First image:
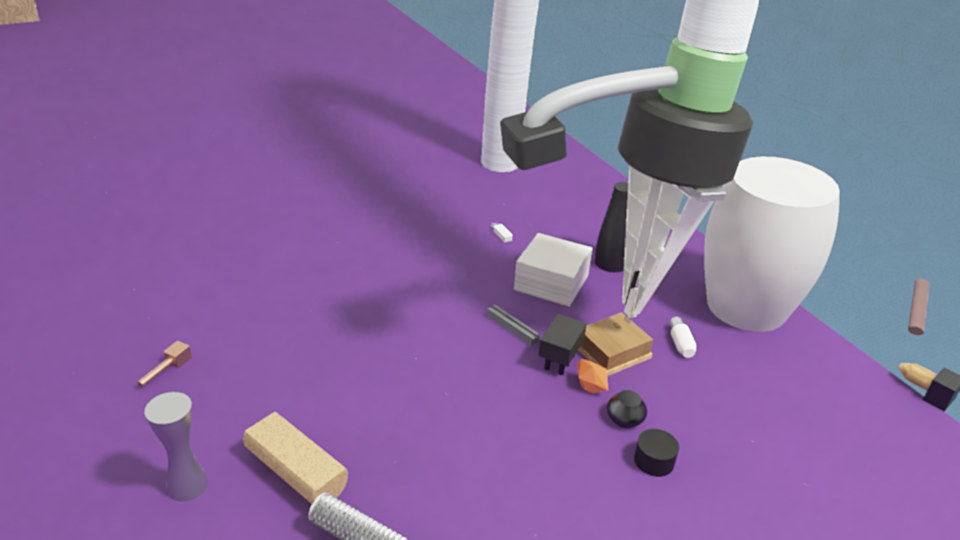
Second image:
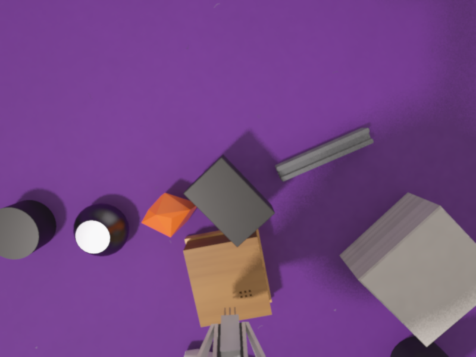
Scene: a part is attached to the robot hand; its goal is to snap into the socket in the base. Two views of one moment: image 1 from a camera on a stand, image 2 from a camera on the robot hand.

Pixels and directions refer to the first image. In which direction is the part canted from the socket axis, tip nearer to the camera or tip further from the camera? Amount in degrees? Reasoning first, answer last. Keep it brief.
If it were straight, the part would be seen about 53° from end-on
It's seen about 58° from end-on
Its tail end leans 58 - 53 = 5° further from the camera, so its tip points nearer to the camera
Answer: nearer, 5 degrees
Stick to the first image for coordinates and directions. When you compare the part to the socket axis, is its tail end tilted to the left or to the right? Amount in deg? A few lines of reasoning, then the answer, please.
Tip at [627, 321]
20 mm back along its center line: [633, 301]
If it were straight, that would be at [631, 302]
The difference has a component of 2.2 px to the right
At about 1.28 px/mm, that's 2.2 / 1.28 = 1.7 mm
Its tail end leans asin(1.7 / 20) = 5° that way, so its tip points to the left
Answer: right, 5 degrees
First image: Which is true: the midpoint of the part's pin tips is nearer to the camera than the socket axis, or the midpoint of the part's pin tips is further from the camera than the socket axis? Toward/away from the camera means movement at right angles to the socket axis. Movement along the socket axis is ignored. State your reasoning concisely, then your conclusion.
The first image: tip at [627, 321], socket at [617, 325]
The second image: tip at [230, 310], socket at [245, 294]
Let g be the gap along the axis, d the offset away from the first image's camera, and s the offset to the right in the first image
s ≈ 7.8 mm
In the first image it looks 4.6 mm out along the axis: 0.79 g + 0.61 d = 4.6
In the second image it looks -8.4 mm across the axis (right is positive): 0.79 d - 0.62 s = -8.4
Solving: g = 9.3 mm, d = -4.5 mm
Answer: nearer
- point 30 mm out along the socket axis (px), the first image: [622, 296]
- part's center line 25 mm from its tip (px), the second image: [230, 347]
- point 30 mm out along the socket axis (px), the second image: [247, 327]
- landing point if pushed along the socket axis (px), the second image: [230, 300]
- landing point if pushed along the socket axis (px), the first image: [625, 330]
